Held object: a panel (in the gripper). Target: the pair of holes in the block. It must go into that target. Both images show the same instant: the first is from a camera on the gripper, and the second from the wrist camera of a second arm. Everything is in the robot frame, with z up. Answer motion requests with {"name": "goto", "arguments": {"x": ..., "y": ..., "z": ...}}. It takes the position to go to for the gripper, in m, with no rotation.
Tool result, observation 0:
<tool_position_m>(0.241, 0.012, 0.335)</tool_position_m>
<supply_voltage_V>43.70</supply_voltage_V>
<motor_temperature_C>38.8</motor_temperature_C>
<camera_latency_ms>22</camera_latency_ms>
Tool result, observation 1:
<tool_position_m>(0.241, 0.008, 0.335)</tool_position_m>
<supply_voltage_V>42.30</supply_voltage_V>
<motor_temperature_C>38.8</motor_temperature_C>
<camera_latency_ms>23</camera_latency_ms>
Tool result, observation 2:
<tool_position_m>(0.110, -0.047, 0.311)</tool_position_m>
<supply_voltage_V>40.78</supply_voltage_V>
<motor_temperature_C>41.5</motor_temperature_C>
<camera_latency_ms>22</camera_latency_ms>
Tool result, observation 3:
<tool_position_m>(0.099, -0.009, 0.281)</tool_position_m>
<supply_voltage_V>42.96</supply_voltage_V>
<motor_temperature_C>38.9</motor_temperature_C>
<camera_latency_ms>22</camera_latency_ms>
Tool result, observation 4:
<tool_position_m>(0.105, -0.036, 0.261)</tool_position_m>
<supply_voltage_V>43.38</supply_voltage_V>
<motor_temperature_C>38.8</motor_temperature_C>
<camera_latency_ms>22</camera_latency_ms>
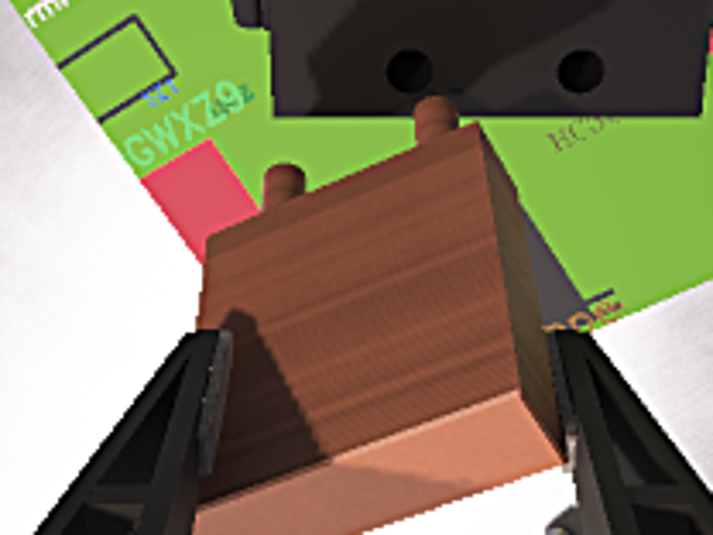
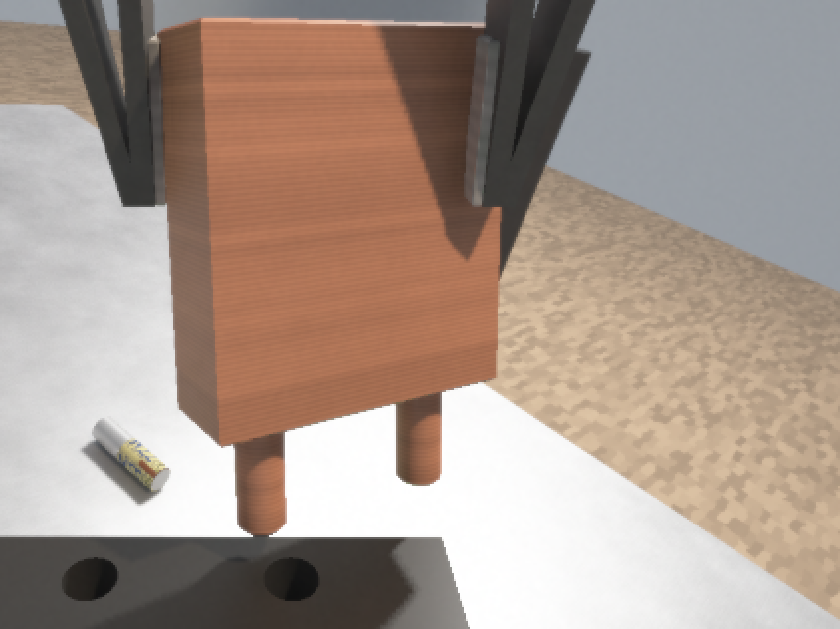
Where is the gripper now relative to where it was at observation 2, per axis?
(-0.005, 0.011, -0.050)
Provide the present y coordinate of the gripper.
-0.036 m
